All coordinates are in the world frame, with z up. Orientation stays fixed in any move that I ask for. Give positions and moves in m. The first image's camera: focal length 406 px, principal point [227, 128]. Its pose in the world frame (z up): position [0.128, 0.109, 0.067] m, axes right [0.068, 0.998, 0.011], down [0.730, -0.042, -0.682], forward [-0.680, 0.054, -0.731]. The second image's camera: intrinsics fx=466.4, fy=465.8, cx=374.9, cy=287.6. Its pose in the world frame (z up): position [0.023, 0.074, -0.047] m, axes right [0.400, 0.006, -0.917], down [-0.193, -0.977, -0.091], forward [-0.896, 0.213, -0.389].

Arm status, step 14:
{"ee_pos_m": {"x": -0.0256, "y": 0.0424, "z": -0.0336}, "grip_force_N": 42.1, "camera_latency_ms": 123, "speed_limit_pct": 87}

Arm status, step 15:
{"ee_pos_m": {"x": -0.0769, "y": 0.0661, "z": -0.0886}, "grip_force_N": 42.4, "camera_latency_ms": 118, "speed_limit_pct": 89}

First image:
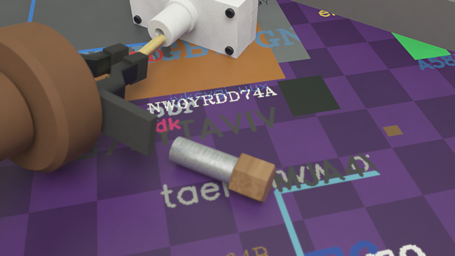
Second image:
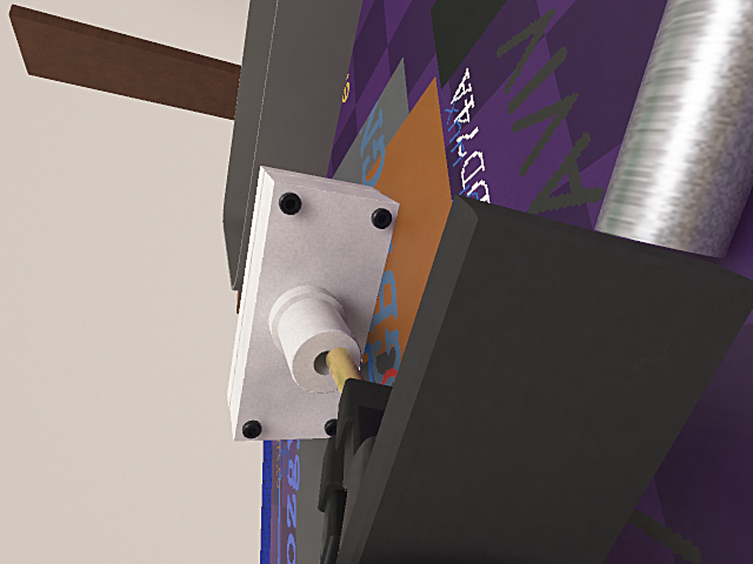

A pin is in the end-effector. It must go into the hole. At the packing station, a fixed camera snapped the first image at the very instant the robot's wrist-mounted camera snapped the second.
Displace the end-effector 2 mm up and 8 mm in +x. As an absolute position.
{"x": -0.0689, "y": 0.0661, "z": -0.0866}
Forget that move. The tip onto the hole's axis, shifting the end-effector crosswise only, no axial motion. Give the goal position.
{"x": -0.0782, "y": 0.0641, "z": -0.0863}
